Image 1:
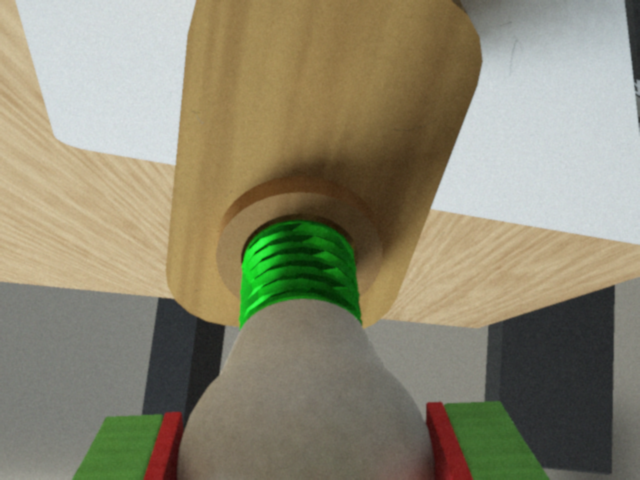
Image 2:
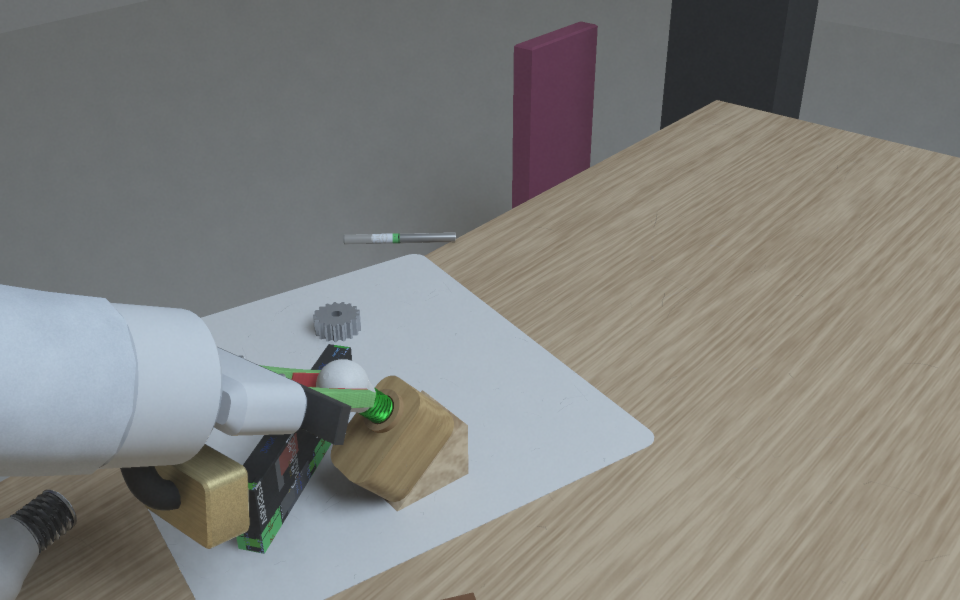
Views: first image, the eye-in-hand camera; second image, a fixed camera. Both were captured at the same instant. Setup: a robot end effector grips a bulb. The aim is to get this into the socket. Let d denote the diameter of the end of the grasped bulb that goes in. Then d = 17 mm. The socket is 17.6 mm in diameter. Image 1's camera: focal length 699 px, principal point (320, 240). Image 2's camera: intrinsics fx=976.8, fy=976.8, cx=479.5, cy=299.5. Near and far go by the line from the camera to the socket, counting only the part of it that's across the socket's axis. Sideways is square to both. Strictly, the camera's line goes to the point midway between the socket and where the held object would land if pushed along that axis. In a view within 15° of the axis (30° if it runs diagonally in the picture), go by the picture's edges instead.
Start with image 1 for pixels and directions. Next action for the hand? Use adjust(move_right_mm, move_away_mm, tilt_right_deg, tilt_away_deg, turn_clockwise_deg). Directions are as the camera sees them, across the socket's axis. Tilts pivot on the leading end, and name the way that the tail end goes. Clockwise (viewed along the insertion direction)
adjust(0.2, 0.1, 0, 0, 0)

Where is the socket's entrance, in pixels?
(299, 260)

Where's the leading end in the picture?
(298, 260)

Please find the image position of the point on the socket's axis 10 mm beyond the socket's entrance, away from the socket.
(301, 307)

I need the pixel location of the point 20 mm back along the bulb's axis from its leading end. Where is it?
(302, 363)

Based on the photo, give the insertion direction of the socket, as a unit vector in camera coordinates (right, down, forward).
[-0.04, -0.63, 0.77]

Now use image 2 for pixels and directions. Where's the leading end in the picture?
(381, 409)

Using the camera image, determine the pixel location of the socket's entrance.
(381, 409)

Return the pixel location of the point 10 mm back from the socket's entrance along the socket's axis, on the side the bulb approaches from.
(370, 402)

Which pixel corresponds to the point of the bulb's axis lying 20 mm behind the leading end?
(359, 396)

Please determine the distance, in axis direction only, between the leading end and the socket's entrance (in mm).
0.2

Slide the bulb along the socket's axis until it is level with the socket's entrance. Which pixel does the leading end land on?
(381, 409)

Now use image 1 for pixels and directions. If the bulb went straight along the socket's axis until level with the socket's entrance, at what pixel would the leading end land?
(298, 259)
